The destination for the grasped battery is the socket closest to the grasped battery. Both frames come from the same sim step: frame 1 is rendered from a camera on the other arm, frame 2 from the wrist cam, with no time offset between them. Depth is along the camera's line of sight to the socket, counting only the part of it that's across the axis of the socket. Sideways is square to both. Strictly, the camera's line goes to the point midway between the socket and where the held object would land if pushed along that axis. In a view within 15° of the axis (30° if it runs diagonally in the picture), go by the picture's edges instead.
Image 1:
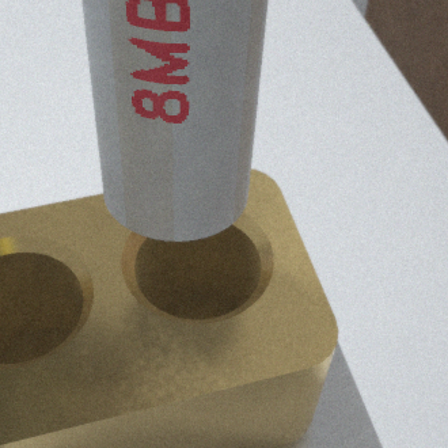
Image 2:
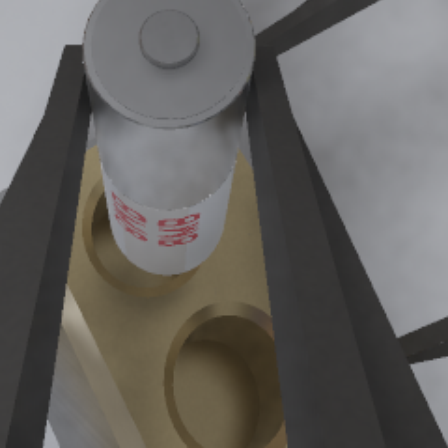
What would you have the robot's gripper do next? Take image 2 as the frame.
Swing the grasped battery's top 7° right and 3° away from the camera, pivoting on its leading end. Move the grasped battery 3 mm left and 1 mm away from the camera. Then slide it straight in.
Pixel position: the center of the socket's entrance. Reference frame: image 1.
x=197, y=258
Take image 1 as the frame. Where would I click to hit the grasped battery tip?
x=176, y=192
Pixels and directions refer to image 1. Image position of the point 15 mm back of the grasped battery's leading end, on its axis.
x=175, y=102
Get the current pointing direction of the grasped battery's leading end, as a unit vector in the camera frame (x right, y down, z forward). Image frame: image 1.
[-0.06, 0.62, 0.78]
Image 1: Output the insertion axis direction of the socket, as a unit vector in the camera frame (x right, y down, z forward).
[-0.02, 0.51, 0.86]
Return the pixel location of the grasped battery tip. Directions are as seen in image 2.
x=167, y=211
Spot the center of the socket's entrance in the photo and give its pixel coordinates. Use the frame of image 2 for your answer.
x=147, y=223
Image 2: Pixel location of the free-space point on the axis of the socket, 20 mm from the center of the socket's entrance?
x=160, y=192
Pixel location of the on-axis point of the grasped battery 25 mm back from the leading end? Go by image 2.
x=168, y=165
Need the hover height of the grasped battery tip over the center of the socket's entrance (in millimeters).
17
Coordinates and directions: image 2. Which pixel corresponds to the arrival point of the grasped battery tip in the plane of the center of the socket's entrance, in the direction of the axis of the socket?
x=155, y=237
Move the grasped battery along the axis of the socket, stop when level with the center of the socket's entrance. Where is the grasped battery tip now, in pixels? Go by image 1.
x=181, y=263
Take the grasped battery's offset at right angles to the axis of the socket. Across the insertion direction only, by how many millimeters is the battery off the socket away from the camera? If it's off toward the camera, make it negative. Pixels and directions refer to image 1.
-1 mm
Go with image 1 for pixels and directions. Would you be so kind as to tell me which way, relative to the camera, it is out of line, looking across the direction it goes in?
Toward the camera
